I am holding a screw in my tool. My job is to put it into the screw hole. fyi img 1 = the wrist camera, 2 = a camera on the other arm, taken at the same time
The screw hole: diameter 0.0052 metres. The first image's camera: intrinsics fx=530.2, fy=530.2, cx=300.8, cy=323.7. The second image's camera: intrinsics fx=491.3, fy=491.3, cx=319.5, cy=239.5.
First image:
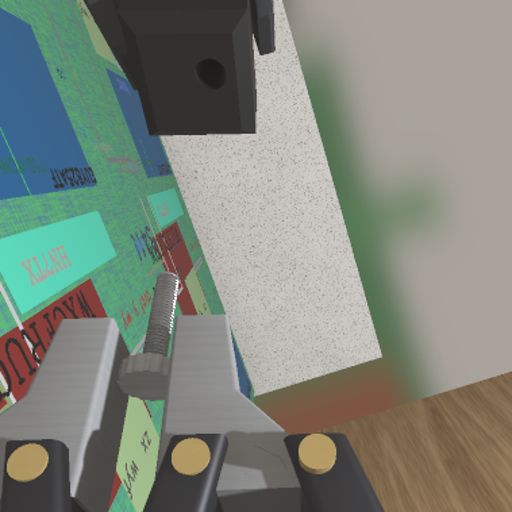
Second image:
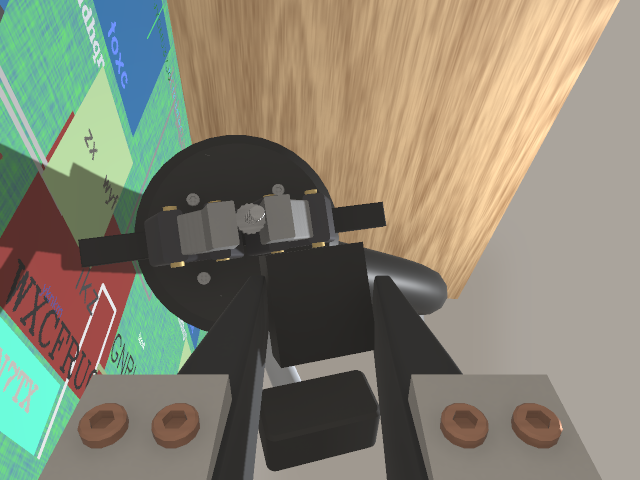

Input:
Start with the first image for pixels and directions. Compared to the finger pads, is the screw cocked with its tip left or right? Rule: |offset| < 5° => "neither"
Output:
neither
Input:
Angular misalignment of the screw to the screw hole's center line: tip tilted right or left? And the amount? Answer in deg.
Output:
right, 1°
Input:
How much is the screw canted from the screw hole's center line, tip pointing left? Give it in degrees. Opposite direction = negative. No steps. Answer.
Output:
-1
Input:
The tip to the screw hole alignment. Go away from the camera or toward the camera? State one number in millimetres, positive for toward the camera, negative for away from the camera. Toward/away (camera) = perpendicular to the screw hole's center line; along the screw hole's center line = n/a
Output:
26
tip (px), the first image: (168, 278)
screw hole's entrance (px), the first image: (210, 74)
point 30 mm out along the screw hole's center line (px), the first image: (197, 194)
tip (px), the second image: (257, 212)
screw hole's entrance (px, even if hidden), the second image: (322, 303)
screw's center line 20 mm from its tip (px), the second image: (250, 218)
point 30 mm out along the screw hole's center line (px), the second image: (299, 295)
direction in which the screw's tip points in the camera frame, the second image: [0.24, -0.05, -0.97]
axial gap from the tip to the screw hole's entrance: 23 mm
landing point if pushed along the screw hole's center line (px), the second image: (267, 202)
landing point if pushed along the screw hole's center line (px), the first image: (180, 193)
